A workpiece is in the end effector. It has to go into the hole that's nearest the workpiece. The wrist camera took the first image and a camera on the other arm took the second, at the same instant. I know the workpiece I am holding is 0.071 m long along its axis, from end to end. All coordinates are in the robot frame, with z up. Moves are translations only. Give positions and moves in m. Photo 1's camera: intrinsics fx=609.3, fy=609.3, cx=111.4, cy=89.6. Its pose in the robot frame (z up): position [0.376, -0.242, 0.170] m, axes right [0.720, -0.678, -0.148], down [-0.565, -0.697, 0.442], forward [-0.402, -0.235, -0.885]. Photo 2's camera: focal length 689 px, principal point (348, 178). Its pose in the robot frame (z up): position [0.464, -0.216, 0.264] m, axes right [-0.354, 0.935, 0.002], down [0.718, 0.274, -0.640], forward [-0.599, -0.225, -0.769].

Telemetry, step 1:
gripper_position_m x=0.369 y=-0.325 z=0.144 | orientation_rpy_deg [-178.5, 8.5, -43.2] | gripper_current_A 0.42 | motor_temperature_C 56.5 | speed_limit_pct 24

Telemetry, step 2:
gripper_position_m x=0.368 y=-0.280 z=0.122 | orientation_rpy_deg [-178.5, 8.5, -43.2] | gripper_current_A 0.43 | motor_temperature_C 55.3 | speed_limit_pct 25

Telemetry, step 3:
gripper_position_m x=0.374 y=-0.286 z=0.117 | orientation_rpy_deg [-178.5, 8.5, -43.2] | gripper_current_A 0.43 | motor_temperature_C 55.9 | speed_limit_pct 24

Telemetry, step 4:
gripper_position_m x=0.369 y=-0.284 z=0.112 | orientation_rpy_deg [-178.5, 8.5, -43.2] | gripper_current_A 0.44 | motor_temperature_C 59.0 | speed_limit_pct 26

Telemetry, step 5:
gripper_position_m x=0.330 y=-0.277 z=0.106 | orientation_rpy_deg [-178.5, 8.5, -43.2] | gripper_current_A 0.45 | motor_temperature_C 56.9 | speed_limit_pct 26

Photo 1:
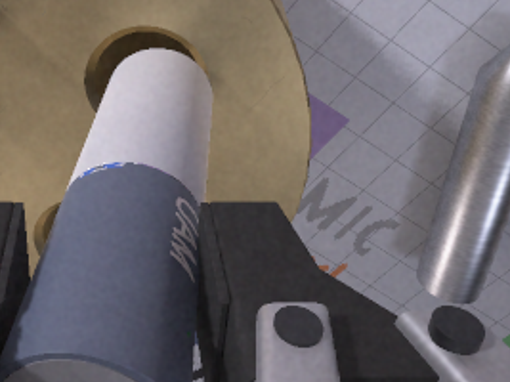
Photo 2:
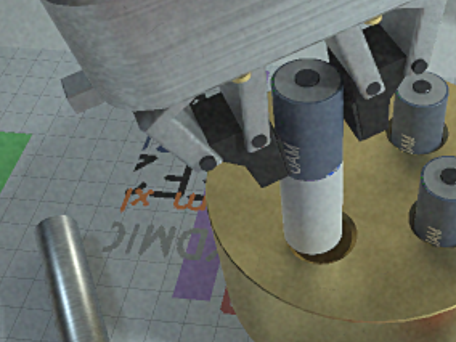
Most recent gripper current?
0.45 A
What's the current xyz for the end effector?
x=0.330 y=-0.277 z=0.106
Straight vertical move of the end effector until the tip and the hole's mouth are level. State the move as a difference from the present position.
x=0.000 y=0.000 z=-0.003
